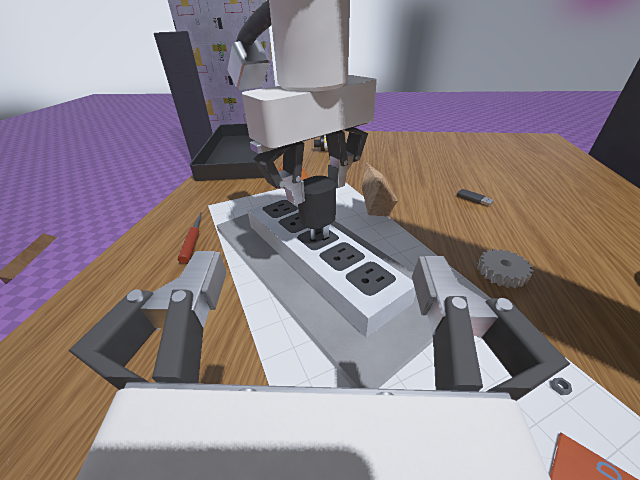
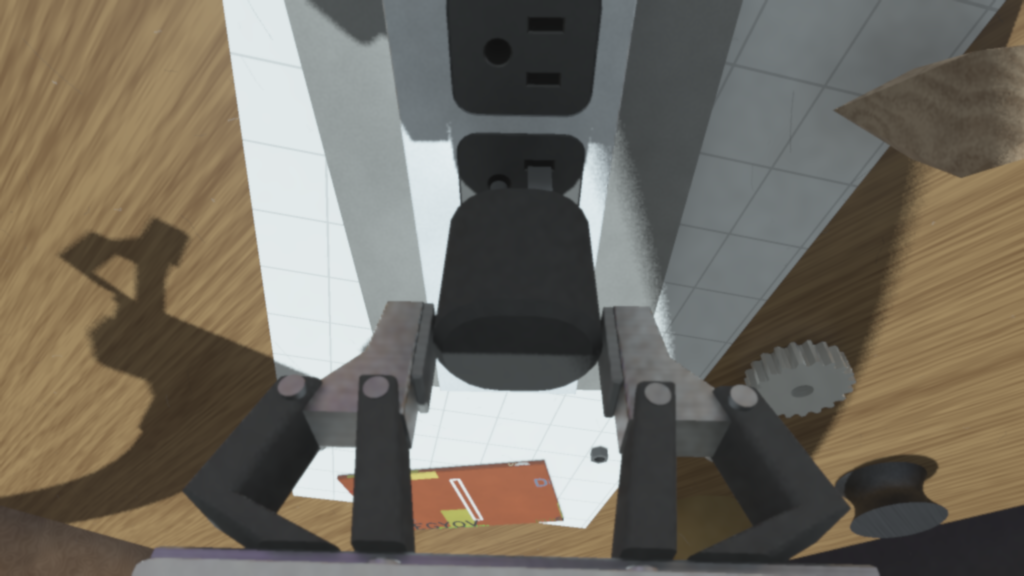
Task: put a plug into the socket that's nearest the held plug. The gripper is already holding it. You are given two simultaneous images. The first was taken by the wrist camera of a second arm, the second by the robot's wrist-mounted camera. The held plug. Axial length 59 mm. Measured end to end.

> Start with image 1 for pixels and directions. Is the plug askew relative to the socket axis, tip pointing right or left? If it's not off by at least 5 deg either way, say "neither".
neither
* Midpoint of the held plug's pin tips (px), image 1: (317, 236)
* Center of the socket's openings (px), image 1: (317, 237)
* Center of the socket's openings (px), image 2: (520, 184)
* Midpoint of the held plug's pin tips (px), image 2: (520, 187)
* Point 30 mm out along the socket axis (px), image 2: (518, 256)
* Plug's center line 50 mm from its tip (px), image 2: (517, 324)
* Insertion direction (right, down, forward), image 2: [0.02, -0.71, 0.70]
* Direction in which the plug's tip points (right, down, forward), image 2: [0.02, -0.72, 0.69]
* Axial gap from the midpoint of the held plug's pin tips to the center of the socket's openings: 1.3 mm
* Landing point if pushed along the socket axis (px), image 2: (520, 184)
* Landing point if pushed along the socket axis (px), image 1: (317, 237)
